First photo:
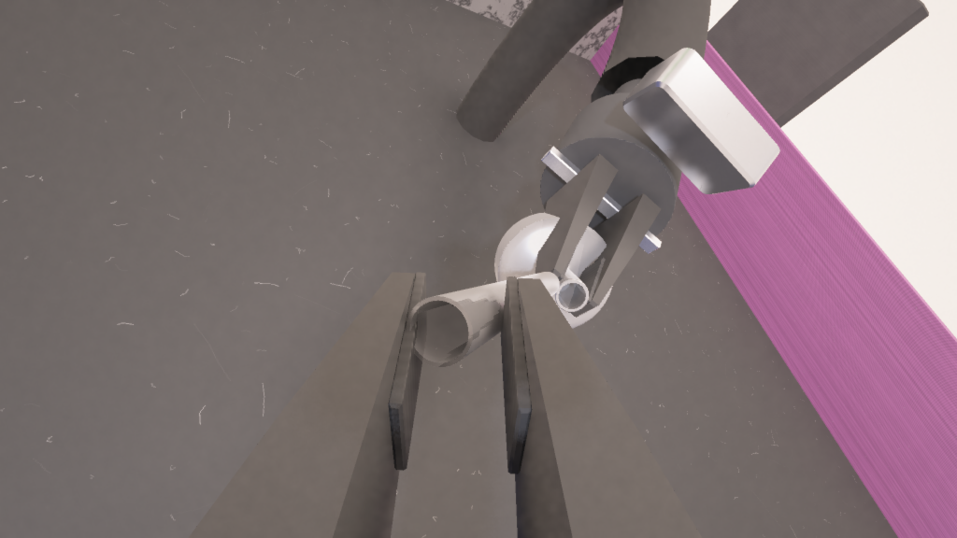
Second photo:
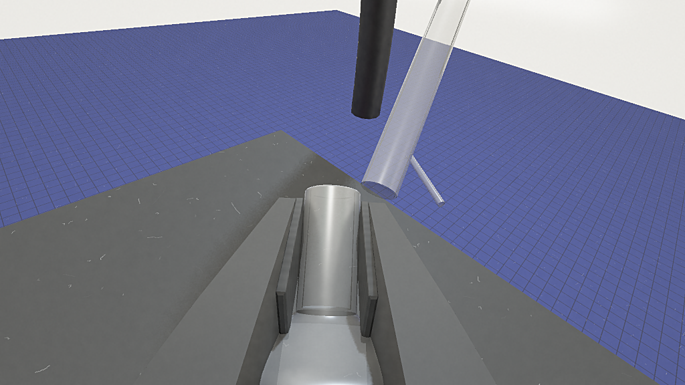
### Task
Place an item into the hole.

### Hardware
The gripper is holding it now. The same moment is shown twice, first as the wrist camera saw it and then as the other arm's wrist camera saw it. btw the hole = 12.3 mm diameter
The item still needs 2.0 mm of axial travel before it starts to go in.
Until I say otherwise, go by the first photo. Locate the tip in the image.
[546, 284]
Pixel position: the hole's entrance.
[572, 296]
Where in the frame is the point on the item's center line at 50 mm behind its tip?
[527, 292]
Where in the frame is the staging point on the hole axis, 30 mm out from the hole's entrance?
[589, 317]
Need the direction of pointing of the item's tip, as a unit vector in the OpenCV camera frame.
[0.28, -0.02, 0.96]
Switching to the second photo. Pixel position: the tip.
[378, 190]
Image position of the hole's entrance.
[332, 192]
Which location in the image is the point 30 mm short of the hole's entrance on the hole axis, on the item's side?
[338, 96]
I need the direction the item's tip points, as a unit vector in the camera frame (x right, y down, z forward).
[-0.38, 0.87, -0.30]
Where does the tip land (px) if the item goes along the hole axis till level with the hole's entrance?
[378, 197]
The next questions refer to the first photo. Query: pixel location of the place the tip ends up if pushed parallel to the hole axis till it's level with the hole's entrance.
[546, 282]
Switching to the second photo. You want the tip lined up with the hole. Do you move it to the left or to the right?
Left
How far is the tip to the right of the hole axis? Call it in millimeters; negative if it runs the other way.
12.8
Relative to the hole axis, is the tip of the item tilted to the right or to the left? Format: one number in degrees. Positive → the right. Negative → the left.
-20
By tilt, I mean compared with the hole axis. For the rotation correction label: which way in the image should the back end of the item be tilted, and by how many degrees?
Left, 20°
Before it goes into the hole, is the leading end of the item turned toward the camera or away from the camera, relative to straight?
toward
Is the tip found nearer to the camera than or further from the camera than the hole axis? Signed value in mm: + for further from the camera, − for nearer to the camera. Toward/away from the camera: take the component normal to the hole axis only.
3.8
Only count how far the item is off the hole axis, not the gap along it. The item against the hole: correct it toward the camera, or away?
toward the camera
